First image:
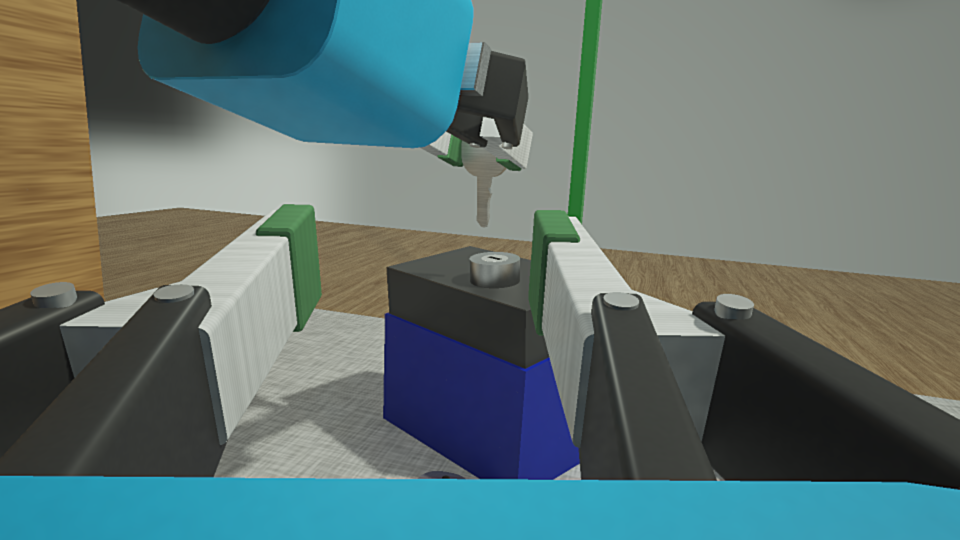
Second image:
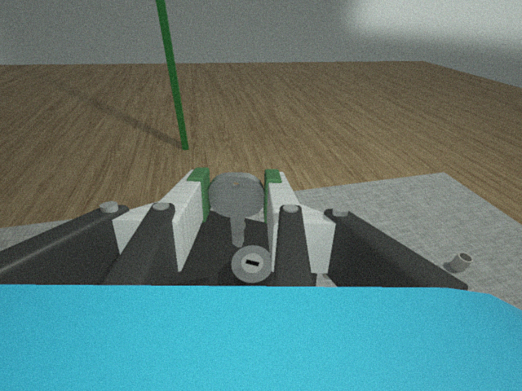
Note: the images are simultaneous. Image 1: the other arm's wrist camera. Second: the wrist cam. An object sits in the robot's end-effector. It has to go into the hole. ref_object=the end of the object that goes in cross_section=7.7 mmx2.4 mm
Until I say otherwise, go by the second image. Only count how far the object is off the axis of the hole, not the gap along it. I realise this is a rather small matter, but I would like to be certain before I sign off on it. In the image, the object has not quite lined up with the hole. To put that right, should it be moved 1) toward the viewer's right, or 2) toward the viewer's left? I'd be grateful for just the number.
1

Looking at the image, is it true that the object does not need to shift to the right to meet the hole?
No

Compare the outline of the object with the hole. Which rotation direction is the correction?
Clockwise

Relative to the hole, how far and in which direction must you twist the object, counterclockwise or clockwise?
Twist it 16° clockwise.

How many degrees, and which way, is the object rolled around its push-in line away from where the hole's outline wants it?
16° counterclockwise.

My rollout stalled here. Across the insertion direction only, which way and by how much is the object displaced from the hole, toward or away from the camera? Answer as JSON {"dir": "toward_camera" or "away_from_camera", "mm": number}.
{"dir": "away_from_camera", "mm": 2.9}

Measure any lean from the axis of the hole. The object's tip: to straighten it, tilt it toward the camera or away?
Away, by 2°.
